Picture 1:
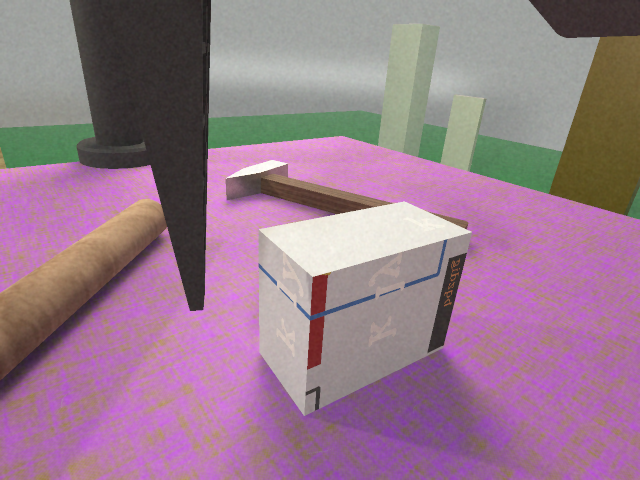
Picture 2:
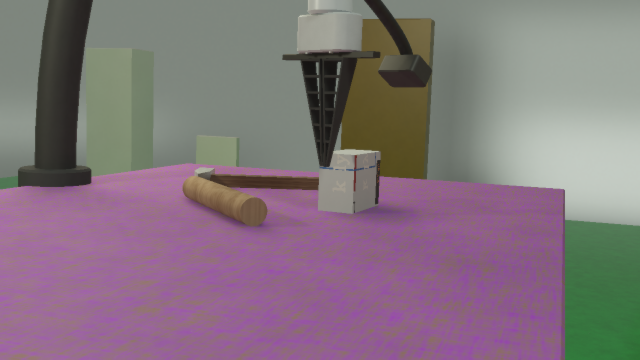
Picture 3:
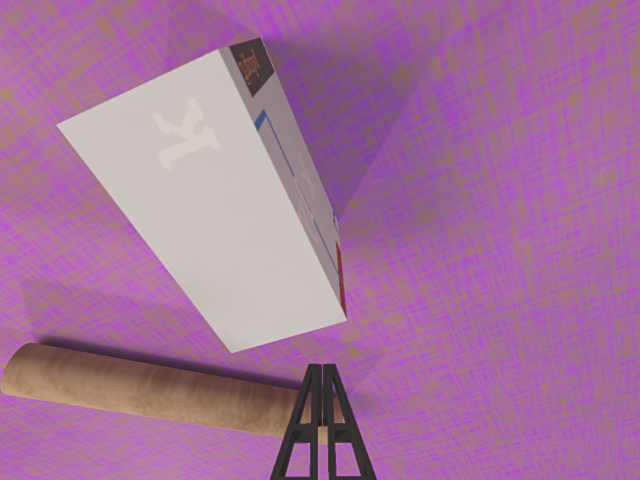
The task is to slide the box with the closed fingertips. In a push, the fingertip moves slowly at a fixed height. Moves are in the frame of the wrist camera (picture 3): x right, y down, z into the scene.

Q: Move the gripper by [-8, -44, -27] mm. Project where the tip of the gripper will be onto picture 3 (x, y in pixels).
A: [297, 258]

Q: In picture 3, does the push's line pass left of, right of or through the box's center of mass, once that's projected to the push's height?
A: Right of it

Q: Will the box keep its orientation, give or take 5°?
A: No.
